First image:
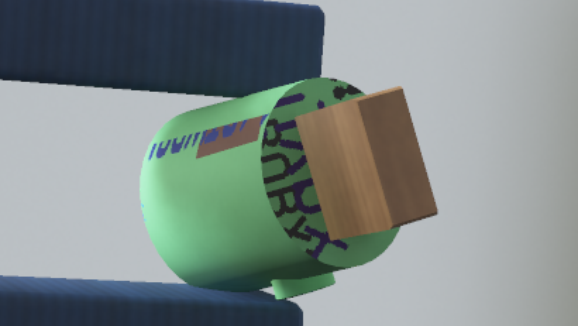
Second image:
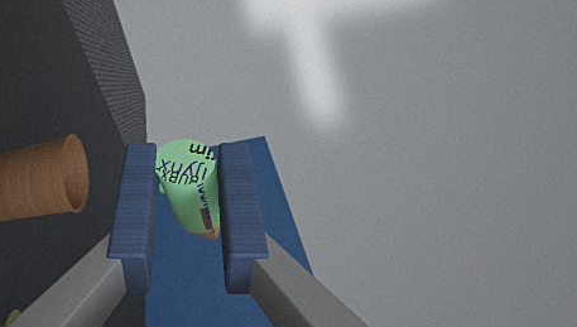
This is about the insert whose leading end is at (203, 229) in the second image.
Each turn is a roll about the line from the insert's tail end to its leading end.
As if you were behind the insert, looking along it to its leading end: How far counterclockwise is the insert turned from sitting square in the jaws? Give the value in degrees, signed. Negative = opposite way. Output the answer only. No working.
-18

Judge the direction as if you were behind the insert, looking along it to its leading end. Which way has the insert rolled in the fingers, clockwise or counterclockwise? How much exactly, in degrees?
Clockwise, 18°

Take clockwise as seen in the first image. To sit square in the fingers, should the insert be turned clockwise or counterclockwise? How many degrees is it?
Clockwise, 18°
